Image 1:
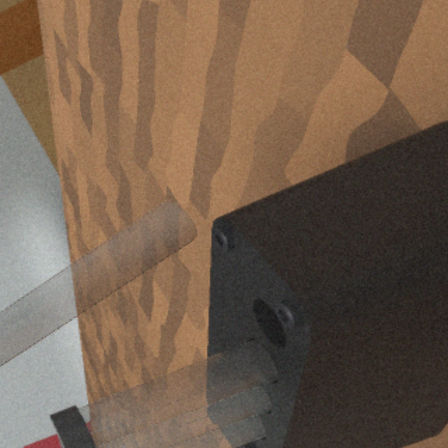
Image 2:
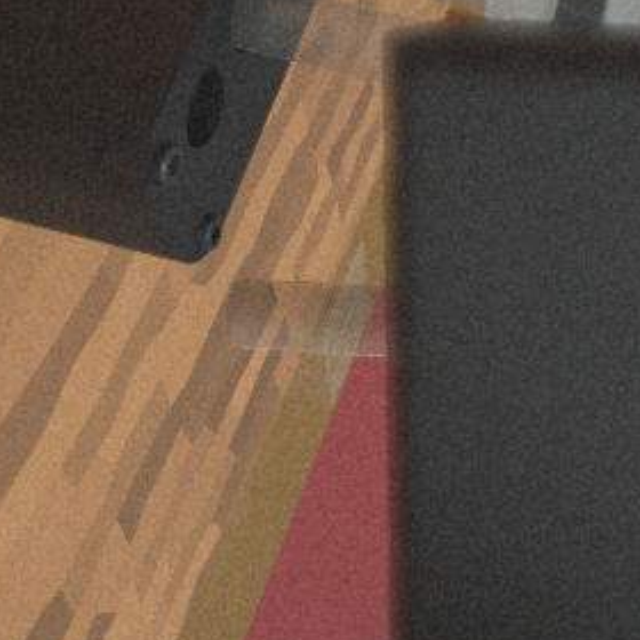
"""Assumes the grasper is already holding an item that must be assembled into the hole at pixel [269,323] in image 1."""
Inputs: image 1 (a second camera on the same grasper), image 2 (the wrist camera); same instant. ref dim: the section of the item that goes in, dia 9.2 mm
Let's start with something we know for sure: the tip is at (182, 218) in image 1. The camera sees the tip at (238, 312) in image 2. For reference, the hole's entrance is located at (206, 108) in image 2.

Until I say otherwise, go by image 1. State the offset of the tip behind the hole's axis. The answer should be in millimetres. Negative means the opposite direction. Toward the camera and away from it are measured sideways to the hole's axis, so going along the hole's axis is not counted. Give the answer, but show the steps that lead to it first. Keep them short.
Image 1: tip at (182, 218), hole at (269, 323)
Image 2: tip at (238, 312), hole at (206, 108)
Let g be the gap along the axis, d the offset away from image 1's camera, and s the offset downward in image 1
s ≈ -24.8 mm
In image 1 it looks 4.1 mm out along the axis: 0.94 g + 0.33 d + 0.03 s = 4.1
In image 2 it looks 25.1 mm across the axis (down is positive): -0.54 d - 0.84 s = 25.1
Solving: g = 7.9 mm, d = -7.9 mm
Final answer: -7.9
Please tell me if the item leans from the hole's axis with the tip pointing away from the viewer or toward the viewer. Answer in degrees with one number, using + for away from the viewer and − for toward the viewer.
-3
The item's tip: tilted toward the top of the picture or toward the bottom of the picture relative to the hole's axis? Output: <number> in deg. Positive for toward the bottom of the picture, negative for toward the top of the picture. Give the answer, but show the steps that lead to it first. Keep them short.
Tip at (182, 218)
30 mm back along its center line: (47, 307)
If it were straight, that would be at (33, 282)
The difference has a component of 28.4 px toward the bottom of the picture
At about 5.01 px/mm, that's 28.4 / 5.01 = 5.7 mm
Its back end leans asin(5.7 / 30) = 11° that way, so its tip points toward the top of the picture
Final answer: -11
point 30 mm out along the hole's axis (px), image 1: (119, 381)
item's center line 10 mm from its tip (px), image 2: (312, 317)
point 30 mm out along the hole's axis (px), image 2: (438, 166)
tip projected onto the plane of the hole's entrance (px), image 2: (181, 298)
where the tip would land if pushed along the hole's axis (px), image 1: (224, 200)
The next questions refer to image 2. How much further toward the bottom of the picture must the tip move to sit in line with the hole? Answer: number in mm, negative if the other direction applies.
-24.4
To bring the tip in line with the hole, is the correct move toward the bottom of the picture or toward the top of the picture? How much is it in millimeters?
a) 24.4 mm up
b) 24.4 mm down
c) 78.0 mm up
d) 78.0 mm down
a
